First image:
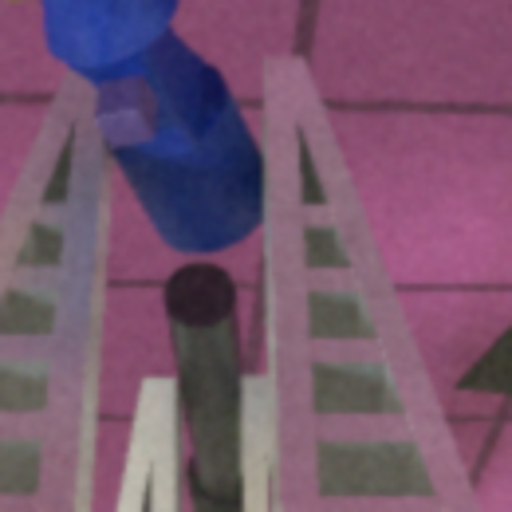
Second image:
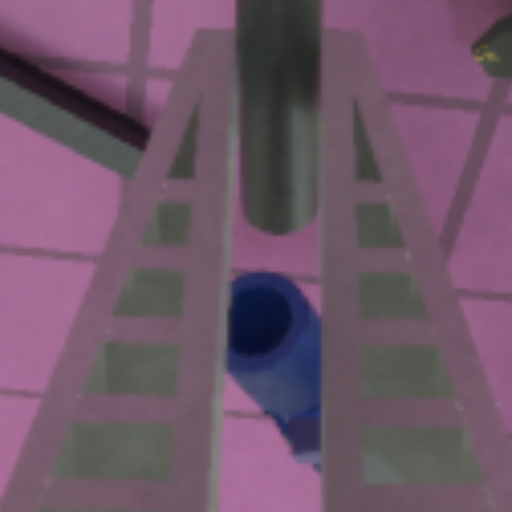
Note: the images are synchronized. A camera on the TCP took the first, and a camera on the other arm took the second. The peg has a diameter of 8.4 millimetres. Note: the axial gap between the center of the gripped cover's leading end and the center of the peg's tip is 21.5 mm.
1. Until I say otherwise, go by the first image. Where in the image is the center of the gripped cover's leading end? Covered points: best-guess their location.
(215, 205)
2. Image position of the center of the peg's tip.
(199, 294)
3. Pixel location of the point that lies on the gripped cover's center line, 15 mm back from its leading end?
(162, 107)
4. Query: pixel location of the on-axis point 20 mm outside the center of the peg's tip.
(187, 207)
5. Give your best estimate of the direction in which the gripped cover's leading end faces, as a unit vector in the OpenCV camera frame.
[0.31, 0.64, 0.70]
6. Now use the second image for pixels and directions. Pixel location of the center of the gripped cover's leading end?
(254, 320)
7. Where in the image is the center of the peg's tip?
(279, 204)
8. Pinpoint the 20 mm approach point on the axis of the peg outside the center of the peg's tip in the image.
(280, 308)
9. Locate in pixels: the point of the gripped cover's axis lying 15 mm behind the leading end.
(291, 365)
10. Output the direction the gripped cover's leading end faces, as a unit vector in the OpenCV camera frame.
[-0.26, -0.46, -0.85]
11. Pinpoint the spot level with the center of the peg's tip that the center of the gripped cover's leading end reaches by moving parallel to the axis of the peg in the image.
(252, 208)
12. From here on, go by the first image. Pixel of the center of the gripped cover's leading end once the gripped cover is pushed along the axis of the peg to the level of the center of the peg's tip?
(225, 299)
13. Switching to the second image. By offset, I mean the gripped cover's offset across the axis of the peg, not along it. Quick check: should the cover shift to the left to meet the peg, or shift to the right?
It should shift to the right.
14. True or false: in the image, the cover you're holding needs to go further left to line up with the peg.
False
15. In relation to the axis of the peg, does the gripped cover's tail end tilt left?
No
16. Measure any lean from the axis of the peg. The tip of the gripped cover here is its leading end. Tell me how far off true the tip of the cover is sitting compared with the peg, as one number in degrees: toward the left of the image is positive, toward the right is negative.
16.8°
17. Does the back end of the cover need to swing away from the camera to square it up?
No
